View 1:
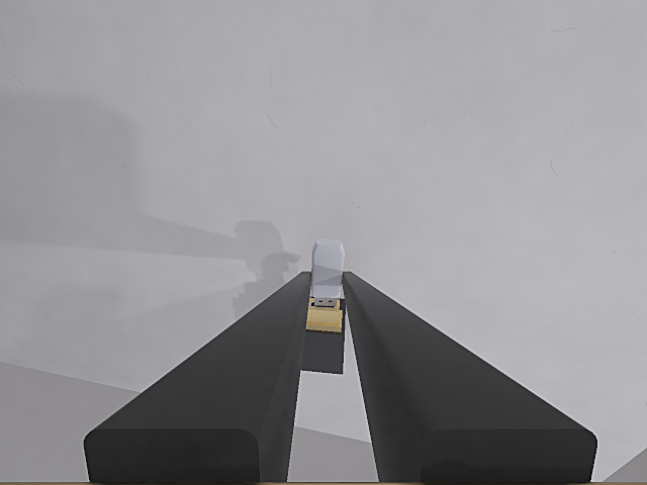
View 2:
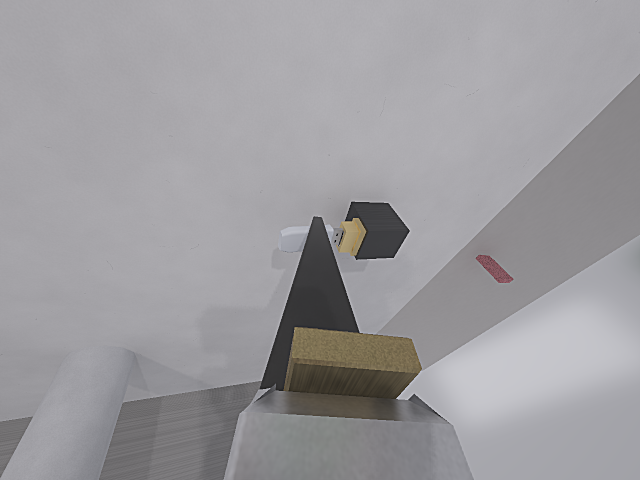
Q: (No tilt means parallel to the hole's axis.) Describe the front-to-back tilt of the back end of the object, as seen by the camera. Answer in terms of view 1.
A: Leaning toward the camera
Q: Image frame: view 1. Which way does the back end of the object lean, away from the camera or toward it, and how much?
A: Toward the camera, 8.5 degrees.
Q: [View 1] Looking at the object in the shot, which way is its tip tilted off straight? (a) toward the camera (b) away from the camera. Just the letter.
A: b
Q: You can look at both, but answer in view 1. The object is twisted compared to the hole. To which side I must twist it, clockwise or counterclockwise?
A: Clockwise
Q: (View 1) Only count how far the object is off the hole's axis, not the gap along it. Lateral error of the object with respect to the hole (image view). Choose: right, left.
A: Right
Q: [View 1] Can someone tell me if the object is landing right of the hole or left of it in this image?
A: It's landing right of it.
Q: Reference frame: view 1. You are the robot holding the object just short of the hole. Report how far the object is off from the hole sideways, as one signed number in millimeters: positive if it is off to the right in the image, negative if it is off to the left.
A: +1.6 mm
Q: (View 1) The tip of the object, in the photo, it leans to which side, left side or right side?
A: left
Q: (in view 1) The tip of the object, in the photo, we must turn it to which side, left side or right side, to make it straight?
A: right
